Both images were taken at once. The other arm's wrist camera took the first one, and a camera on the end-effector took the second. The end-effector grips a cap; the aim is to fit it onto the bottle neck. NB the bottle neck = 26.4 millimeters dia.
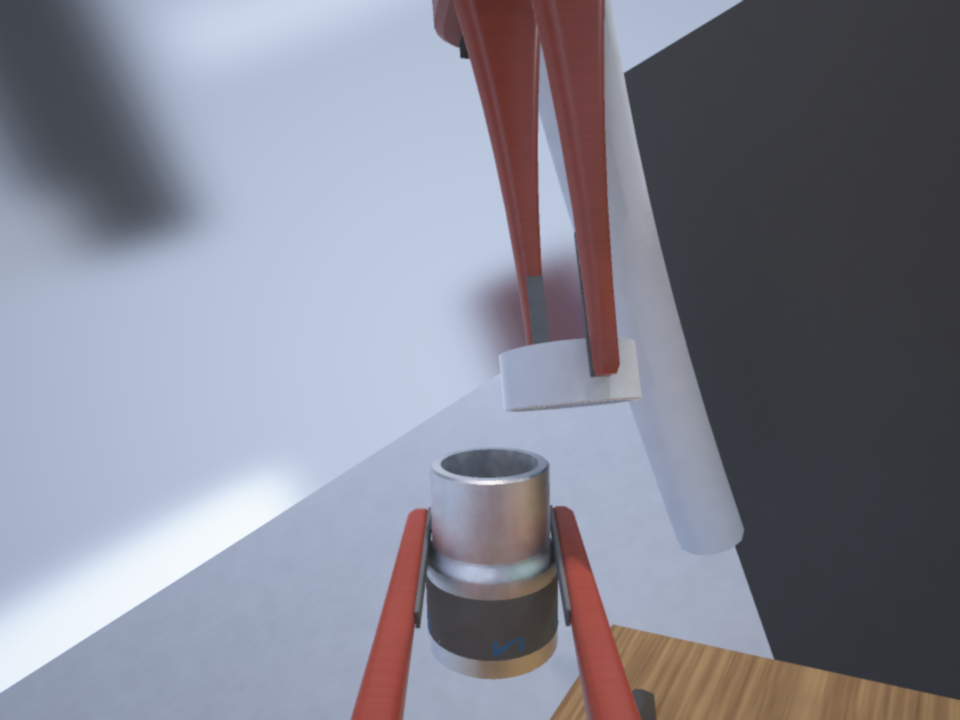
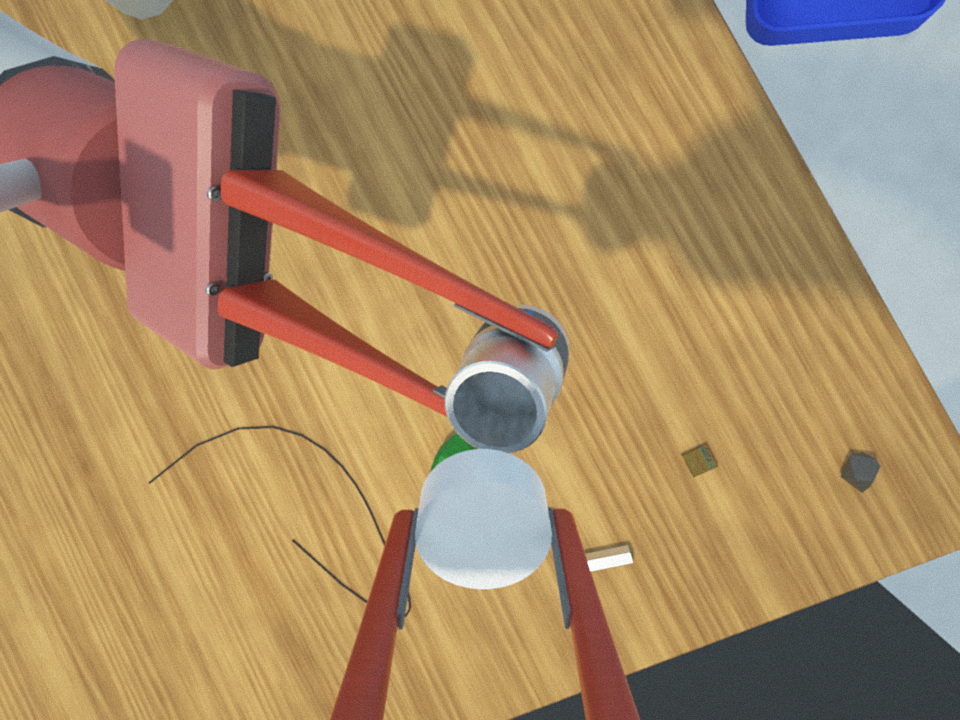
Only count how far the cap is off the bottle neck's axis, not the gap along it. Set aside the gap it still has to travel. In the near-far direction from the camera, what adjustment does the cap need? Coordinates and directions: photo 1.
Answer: Move it nearer the camera.

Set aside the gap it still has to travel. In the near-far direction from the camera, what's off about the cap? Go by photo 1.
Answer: It's too far from the camera.

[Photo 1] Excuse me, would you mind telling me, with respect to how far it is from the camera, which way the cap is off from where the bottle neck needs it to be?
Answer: Too far from the camera

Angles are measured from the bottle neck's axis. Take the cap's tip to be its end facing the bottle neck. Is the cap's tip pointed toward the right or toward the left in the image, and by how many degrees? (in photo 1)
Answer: Toward the right, 5°

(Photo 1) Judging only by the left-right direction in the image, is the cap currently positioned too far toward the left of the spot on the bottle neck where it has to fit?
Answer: No

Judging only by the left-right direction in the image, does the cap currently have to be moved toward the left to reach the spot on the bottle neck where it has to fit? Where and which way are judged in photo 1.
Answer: Yes

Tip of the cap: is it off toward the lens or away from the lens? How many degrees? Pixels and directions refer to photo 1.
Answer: Toward the lens, 13°

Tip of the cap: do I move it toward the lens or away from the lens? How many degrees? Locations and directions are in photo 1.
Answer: Away from the lens, 13°

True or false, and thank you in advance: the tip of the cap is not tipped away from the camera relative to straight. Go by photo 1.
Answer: True
